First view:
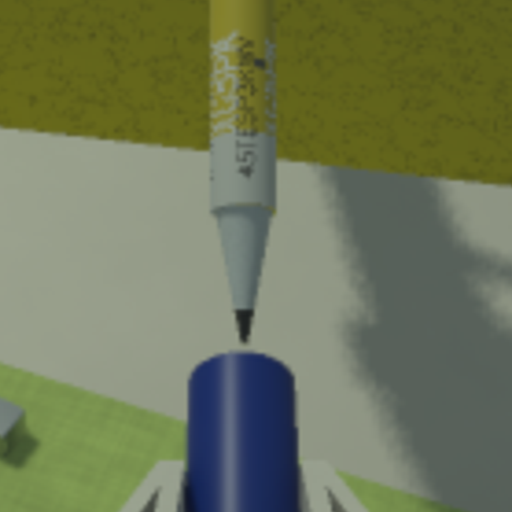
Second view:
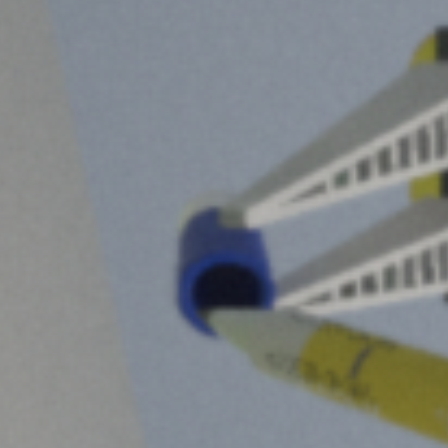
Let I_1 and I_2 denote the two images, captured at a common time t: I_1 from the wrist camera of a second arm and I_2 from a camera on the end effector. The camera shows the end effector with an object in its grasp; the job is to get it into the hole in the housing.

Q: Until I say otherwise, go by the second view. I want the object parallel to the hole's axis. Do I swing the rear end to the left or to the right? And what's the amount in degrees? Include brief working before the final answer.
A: Leading end at (198, 312)
50 mm back along its center line: (376, 375)
If it were straight, that would be at (200, 411)
The difference has a component of 180.2 px to the right
At about 6.96 px/mm, that's 180.2 / 6.96 = 25.9 mm
Its rear end leans asin(25.9 / 50) = 31° that way, so its leading end points to the left
Final answer: Left, 31°
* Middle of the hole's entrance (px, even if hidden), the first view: (241, 382)
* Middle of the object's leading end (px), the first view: (244, 343)
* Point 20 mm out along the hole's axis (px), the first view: (241, 293)
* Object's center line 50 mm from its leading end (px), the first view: (243, 83)
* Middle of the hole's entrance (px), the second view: (226, 295)
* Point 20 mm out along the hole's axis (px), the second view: (229, 325)
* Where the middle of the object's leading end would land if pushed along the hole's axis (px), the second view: (198, 294)
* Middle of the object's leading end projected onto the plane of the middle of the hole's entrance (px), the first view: (244, 398)
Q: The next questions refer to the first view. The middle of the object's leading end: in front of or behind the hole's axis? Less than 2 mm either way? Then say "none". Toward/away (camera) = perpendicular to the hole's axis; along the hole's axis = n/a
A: Behind
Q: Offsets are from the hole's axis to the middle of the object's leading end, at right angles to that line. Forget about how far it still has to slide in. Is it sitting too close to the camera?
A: No
